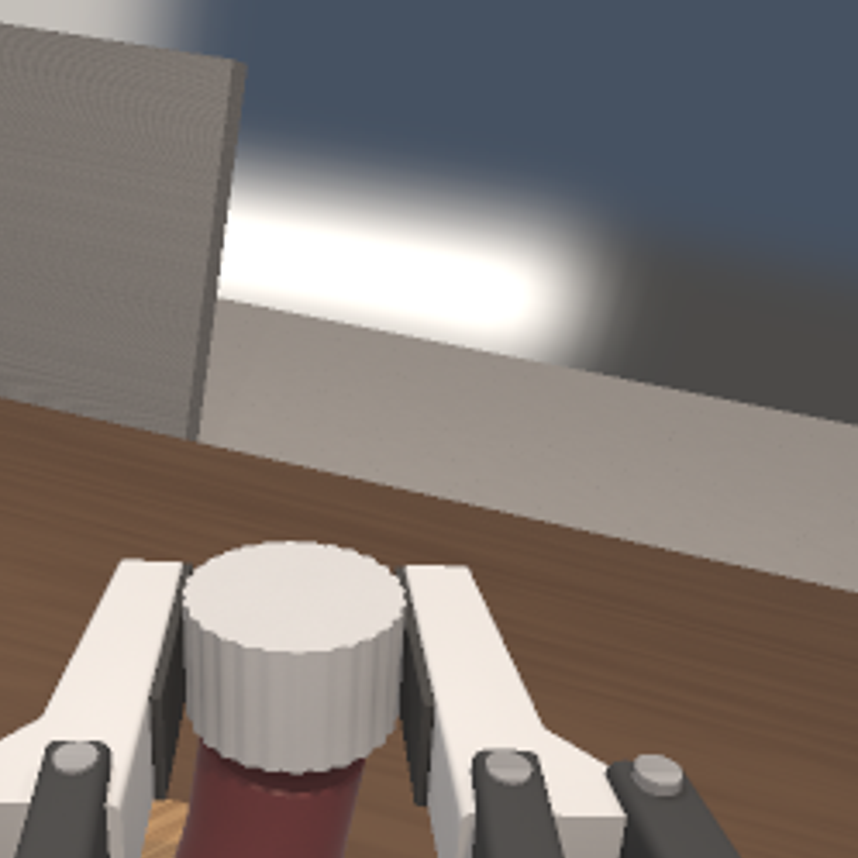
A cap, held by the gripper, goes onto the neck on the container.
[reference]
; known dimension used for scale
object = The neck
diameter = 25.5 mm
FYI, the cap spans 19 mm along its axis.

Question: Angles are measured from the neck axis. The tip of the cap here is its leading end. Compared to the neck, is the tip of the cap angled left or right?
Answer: Right.

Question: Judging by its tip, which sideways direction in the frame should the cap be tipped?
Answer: Left

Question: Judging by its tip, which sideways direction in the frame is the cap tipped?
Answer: Right
